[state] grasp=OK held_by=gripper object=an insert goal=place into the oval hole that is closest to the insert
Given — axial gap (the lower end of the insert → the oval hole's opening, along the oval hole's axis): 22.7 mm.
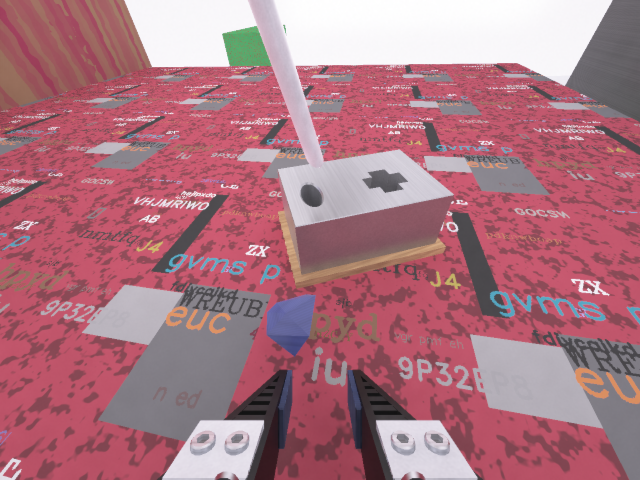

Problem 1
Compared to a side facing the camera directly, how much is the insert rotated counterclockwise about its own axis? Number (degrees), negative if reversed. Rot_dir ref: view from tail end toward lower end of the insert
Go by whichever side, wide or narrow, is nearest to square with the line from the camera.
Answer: 5
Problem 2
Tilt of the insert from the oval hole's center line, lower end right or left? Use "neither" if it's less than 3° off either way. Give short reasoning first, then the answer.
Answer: Lower end at (314, 156)
50 mm back along its center line: (277, 48)
If it were straight, that would be at (307, 36)
The difference has a component of 29.9 px left
At about 2.58 px/mm, that's 29.9 / 2.58 = 11.6 mm
Its tail end leans asin(11.6 / 50) = 13° that way, so its lower end points right
So: Right
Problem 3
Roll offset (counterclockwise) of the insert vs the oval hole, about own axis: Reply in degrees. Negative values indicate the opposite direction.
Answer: 1
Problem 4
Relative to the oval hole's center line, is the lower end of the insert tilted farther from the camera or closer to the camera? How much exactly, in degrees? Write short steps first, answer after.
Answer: If it were straight, the insert would be seen about 65° from end-on
It's seen about 55° from end-on
Its tail end leans 65 - 55 = 10° closer to the camera, so its lower end points farther from the camera
So: Farther, 10°
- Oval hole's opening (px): (311, 193)
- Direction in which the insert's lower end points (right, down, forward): [0.26, 0.56, 0.79]
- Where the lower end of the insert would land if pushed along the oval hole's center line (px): (316, 192)
